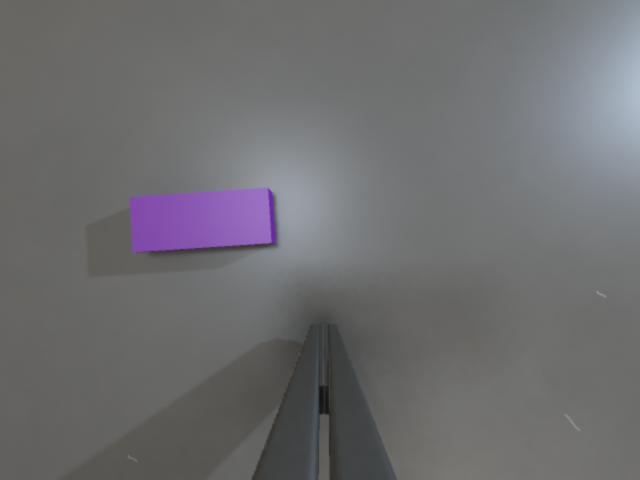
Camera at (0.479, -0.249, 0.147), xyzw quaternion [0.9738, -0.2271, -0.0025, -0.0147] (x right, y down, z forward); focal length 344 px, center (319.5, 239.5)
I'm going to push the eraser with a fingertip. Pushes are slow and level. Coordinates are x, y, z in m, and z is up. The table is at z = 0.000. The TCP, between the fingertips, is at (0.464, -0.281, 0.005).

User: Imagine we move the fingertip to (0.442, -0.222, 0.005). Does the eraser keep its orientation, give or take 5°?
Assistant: No
